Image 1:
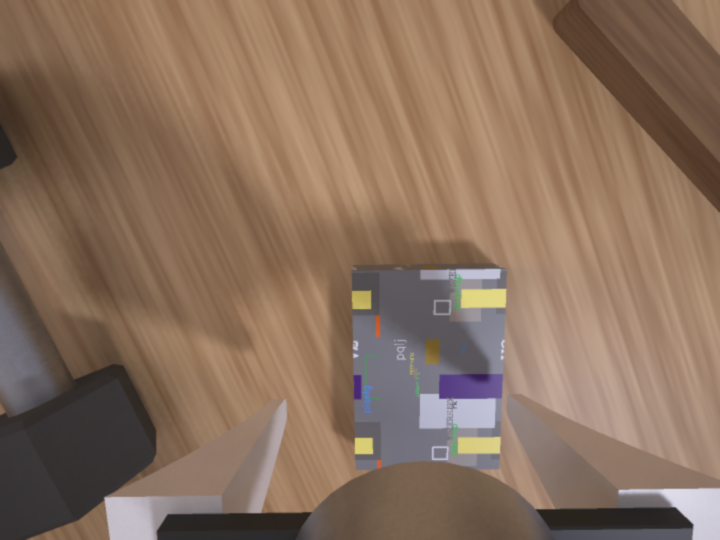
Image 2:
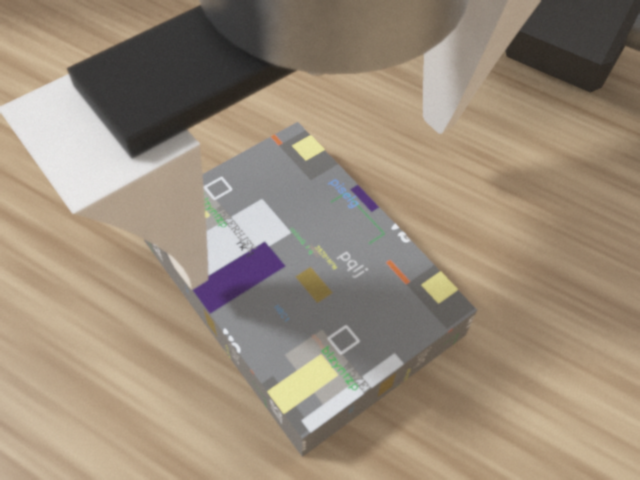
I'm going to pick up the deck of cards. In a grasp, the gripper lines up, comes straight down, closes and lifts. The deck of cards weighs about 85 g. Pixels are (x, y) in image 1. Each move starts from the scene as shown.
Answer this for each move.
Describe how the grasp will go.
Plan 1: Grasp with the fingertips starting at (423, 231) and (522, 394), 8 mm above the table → It slips out as the fingers close.
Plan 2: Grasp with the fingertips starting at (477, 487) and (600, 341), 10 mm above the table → A finger catches its edge, and pushes it aside.
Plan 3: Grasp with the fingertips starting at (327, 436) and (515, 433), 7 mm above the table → It's held firmly, and lifts cleanly.
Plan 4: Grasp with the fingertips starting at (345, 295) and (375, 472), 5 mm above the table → A finger hits the deck of cards on the way in.
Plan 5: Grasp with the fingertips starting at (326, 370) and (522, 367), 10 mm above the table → It's held firmly, and lifts cleanly.
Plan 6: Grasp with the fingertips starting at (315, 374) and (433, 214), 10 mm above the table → It slips out as the fingers close.
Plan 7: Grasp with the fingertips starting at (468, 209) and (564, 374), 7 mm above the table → A finger catches its edge, and pushes it aside.
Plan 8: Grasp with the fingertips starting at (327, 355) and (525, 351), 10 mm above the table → It's held firmly, and lifts cleanly.
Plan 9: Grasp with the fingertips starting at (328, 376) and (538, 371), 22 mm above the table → The fingers miss it, and close on air.
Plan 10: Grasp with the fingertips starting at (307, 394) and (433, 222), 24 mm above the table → The fingers miss it, and close on air.
